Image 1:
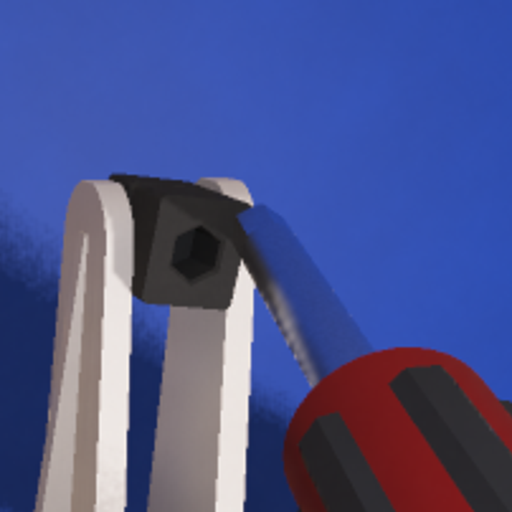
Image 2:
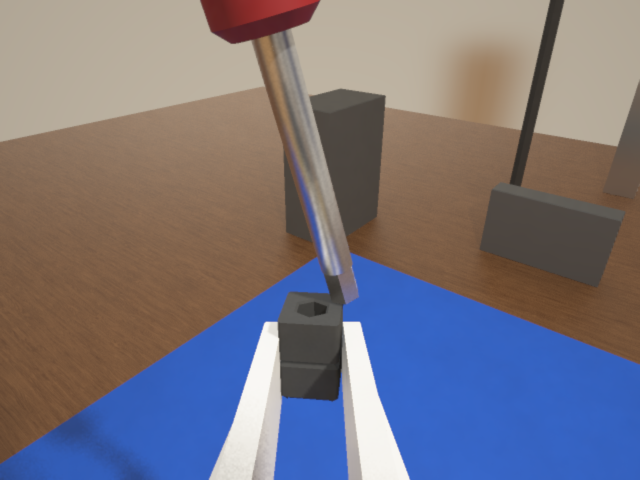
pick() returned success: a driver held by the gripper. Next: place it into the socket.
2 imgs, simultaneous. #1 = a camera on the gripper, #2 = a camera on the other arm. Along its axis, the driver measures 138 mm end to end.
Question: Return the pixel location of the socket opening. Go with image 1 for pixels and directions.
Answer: [197, 253]

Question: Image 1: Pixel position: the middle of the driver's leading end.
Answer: [256, 228]

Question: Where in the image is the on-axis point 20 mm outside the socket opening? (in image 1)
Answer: [257, 282]

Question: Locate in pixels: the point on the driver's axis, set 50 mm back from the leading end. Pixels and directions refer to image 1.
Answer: [340, 365]

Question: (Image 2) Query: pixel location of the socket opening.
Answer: [312, 307]

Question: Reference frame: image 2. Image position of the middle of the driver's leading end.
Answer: [345, 296]

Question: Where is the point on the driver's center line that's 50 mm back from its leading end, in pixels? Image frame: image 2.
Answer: [293, 114]

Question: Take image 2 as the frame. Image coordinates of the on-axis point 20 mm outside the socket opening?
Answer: [311, 235]

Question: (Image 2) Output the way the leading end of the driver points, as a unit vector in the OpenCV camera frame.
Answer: [0.25, 0.84, 0.47]

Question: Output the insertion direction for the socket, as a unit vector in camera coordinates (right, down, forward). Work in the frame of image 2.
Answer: [0.00, 0.93, 0.36]

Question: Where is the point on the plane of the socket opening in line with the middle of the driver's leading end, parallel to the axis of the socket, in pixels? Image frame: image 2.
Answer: [345, 300]

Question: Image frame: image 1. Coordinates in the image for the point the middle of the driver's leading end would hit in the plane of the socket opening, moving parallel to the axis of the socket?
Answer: [252, 227]

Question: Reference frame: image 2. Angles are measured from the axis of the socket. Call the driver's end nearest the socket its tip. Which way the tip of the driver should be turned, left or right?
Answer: It should be turned to the left.

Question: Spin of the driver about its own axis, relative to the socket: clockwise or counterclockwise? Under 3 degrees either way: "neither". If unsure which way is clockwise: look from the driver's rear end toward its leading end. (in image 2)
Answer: Counterclockwise

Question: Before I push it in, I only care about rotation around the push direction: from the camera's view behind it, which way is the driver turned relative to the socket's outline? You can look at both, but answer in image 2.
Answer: Counterclockwise

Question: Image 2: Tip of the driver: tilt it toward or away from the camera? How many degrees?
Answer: Toward, 9°

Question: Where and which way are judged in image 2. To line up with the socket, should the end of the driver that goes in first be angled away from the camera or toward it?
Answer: toward

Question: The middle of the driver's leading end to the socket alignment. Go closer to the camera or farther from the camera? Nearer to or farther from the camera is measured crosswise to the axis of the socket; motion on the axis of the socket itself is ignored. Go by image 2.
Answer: Closer

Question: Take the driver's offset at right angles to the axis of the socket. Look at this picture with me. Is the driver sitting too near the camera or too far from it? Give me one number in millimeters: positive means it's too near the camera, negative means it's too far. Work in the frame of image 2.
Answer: -4.0 mm

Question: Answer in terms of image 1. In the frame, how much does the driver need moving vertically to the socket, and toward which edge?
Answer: 6.9 mm, toward the bottom edge

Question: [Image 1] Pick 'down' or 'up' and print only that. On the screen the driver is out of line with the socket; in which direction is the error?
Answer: up
